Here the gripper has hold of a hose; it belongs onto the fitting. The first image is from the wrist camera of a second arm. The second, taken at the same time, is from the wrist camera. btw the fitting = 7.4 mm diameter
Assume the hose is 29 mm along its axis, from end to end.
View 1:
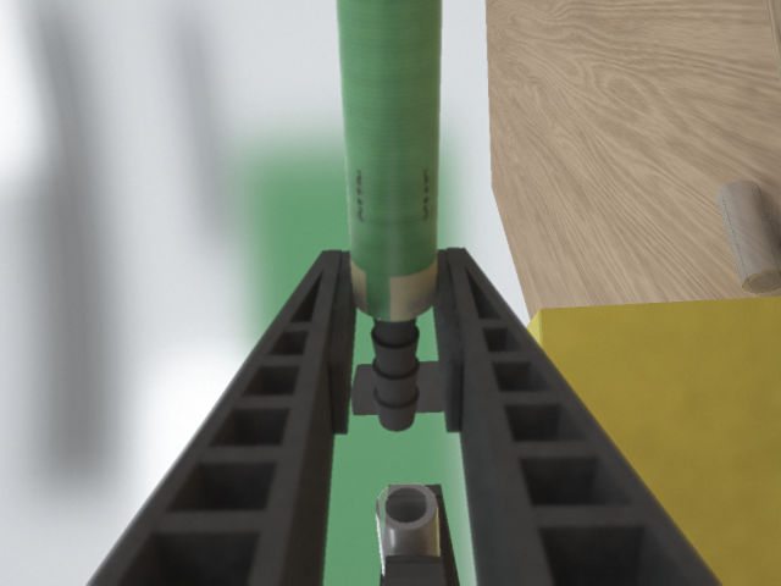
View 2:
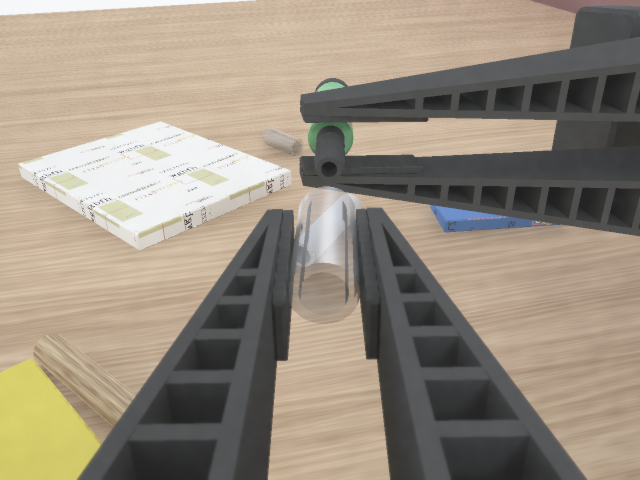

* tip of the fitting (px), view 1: [396, 418]
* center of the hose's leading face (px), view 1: [406, 504]
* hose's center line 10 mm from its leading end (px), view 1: [409, 539]
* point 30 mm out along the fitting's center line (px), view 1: [398, 534]
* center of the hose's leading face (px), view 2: [327, 212]
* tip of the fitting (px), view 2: [329, 169]
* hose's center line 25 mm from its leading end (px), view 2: [324, 279]
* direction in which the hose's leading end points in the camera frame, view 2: [0.03, -0.47, 0.88]
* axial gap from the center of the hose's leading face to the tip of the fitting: 21.5 mm
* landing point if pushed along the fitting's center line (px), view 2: [329, 175]
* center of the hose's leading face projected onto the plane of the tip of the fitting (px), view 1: [405, 419]
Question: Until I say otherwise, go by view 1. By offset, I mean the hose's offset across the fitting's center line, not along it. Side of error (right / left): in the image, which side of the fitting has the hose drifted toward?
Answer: Right
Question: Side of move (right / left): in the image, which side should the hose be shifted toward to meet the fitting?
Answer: Left
